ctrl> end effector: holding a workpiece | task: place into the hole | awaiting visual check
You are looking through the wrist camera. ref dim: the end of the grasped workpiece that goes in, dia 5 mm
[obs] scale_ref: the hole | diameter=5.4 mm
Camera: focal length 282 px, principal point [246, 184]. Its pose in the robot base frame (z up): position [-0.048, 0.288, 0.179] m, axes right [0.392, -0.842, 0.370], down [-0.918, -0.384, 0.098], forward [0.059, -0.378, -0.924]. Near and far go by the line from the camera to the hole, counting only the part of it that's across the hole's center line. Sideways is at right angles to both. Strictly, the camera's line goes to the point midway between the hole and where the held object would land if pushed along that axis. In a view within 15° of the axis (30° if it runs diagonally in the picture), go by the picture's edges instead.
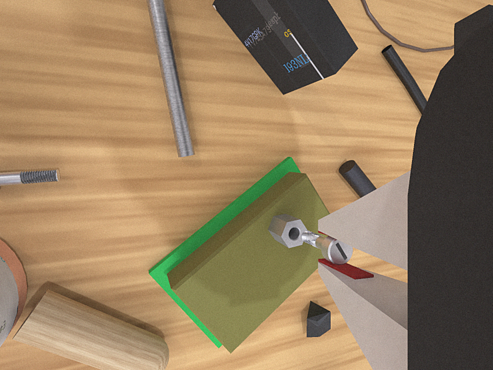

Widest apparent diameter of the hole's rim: 13 px
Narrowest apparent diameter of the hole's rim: 10 px
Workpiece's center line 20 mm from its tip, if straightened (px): [338, 251]
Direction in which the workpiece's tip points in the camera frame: [-0.26, -0.02, 0.97]
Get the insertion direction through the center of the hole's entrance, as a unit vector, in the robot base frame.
[0.00, 0.00, -1.00]
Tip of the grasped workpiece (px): [306, 236]
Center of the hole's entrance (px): [294, 233]
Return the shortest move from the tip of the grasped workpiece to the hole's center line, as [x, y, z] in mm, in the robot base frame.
[-1.1, 1.8, 0.0]
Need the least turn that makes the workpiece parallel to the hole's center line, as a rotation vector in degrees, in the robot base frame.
[8, -1, 0]
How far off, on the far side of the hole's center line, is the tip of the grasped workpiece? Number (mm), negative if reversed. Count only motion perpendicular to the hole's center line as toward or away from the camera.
1.7
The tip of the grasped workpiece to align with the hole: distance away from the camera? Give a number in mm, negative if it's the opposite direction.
-1.7
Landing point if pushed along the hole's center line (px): [298, 232]
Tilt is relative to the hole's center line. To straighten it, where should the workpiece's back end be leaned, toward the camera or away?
It should be leaned away from the camera.
